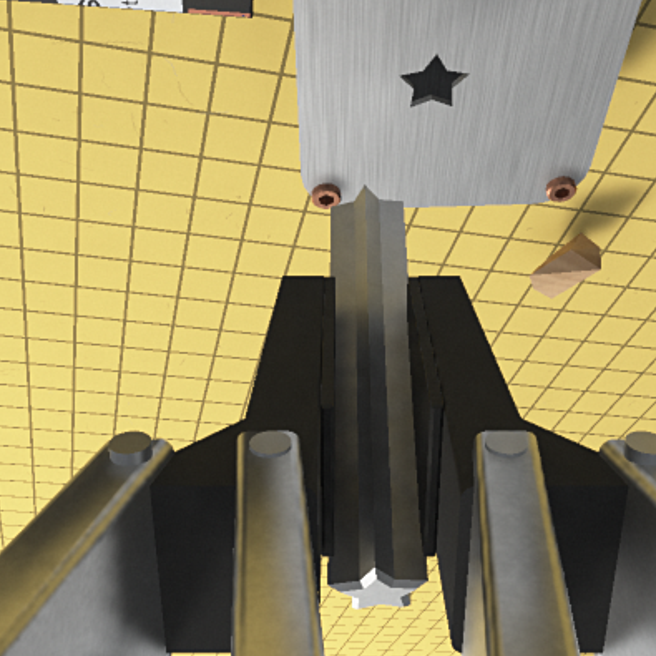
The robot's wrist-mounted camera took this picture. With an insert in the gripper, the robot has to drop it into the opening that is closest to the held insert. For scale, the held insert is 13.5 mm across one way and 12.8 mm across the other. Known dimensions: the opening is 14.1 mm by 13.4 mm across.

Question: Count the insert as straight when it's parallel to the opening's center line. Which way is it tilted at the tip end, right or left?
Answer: right
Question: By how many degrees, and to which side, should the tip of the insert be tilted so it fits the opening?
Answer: 2° to the left
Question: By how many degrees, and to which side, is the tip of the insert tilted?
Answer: 2° to the right
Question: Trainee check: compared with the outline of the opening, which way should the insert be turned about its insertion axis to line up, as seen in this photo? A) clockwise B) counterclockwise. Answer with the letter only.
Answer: A
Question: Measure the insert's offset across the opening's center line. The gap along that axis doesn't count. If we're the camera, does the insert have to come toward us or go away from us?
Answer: toward us
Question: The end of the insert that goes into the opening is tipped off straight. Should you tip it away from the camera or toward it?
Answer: toward
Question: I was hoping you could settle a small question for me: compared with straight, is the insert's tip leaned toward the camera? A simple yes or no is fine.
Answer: No
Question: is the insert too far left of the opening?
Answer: yes
